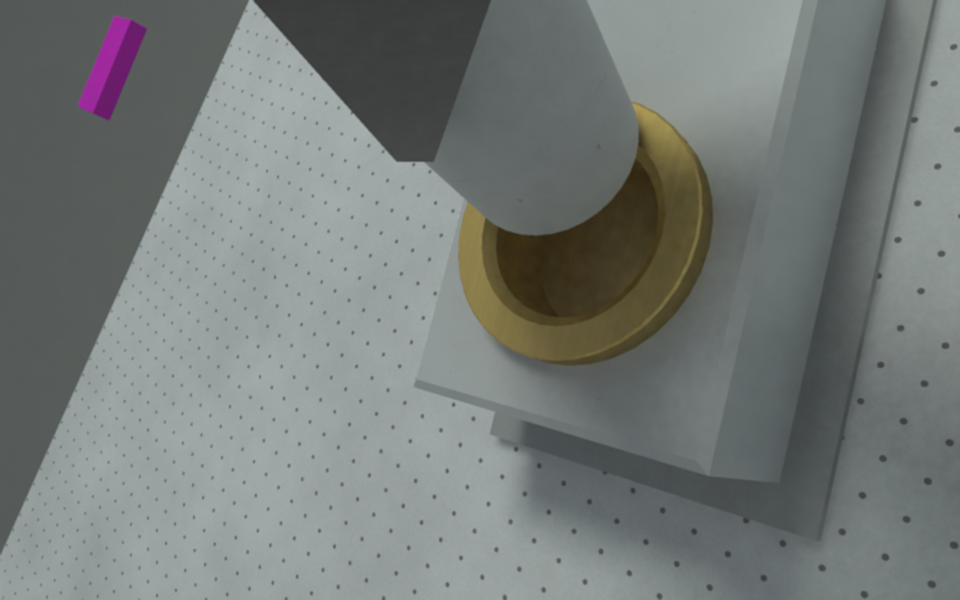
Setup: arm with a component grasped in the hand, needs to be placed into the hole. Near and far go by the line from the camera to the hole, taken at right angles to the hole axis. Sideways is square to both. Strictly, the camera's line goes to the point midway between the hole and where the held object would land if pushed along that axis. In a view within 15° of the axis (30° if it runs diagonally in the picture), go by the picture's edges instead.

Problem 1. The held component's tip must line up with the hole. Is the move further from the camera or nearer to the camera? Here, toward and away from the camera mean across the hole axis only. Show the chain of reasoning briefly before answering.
Tip at (546, 148), hole at (566, 225)
Gap along the axis ≈ 5.7 mm
Pushed straight in, it lands at (562, 160)
Its miss has a component of 40.8 px further from the camera
Scale that way ≈ 4.43 px/mm
Offset = 40.8 / 4.43 = 9.2 mm
Answer: Nearer
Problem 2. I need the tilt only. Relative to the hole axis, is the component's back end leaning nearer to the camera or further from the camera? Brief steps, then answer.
If it were straight, the component would be seen about 40° from end-on
It's seen about 33° from end-on
Its back end leans 40 - 33 = 7° nearer to the camera, so its tip points further from the camera
Answer: Nearer
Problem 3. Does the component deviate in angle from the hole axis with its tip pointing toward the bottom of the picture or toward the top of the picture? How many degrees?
Down, 8 degrees
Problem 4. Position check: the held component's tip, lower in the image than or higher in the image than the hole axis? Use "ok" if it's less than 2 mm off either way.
Higher
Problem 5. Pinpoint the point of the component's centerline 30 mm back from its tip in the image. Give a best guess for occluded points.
(477, 53)
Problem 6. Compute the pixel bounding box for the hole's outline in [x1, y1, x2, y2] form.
[490, 138, 653, 314]
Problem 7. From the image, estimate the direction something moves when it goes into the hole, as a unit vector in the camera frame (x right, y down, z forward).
[0.58, 0.21, 0.79]
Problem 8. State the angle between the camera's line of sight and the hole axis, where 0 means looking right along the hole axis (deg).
35 degrees
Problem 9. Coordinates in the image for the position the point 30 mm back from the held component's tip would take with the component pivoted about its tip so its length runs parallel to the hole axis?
(442, 66)
